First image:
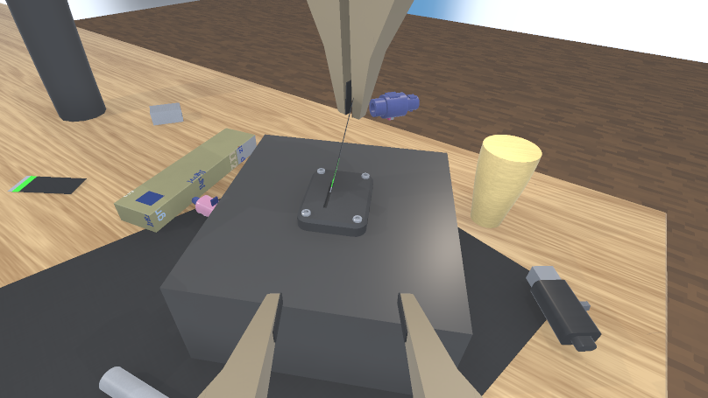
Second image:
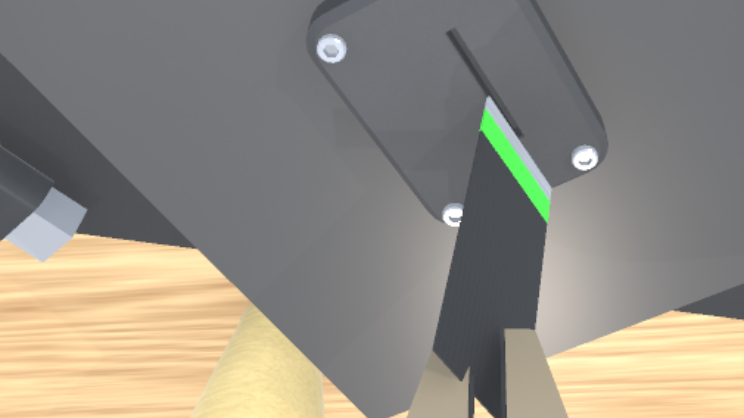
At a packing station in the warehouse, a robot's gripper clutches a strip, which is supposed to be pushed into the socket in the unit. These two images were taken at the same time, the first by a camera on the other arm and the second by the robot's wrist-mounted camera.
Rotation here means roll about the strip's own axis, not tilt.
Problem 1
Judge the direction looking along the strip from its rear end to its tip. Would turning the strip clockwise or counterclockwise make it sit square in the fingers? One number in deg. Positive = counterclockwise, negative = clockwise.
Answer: -30
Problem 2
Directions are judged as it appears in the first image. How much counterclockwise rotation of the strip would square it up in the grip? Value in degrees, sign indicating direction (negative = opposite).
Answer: -30
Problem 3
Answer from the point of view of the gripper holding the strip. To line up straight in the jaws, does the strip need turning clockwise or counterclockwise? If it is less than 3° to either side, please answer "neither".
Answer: Clockwise
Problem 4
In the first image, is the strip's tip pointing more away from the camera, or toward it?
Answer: Away
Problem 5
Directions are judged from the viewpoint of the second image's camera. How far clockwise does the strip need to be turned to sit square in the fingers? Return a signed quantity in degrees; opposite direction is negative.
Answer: 30
